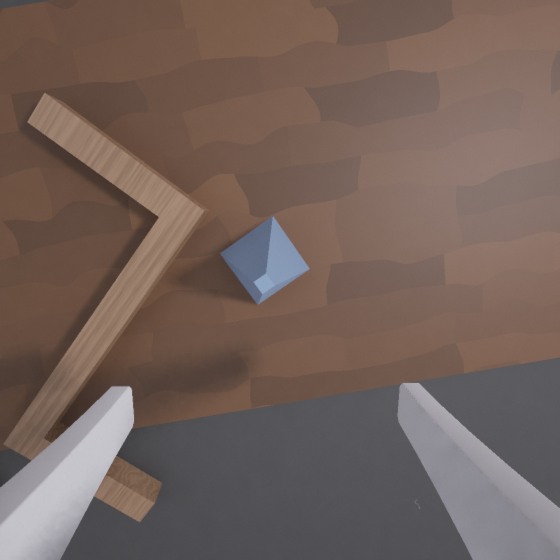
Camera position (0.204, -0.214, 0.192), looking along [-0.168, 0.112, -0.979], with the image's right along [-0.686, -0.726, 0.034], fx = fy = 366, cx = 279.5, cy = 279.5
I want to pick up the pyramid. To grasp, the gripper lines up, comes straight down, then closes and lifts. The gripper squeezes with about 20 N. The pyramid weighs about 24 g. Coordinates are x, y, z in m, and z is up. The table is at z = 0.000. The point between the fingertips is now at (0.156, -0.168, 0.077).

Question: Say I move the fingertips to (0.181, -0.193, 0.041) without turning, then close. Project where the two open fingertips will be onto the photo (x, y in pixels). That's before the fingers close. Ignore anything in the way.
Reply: (159, 280) and (376, 280)

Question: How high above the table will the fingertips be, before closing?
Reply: 0.041 m

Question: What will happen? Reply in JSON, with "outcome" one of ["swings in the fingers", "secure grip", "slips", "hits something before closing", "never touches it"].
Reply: {"outcome": "secure grip"}

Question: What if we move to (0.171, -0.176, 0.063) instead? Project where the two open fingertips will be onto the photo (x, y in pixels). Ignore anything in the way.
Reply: (129, 343) and (375, 341)

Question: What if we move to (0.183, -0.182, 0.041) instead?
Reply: (135, 294) and (351, 294)

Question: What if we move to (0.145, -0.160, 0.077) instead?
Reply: (140, 441) and (400, 437)

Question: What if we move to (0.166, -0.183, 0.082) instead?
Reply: (133, 362) and (418, 359)

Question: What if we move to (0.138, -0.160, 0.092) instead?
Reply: (139, 484) and (429, 478)

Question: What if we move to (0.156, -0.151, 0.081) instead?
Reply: (93, 444) and (364, 439)

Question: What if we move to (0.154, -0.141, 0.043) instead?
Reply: (122, 405) and (328, 402)

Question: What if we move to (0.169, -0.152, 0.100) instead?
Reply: (26, 455) and (353, 449)
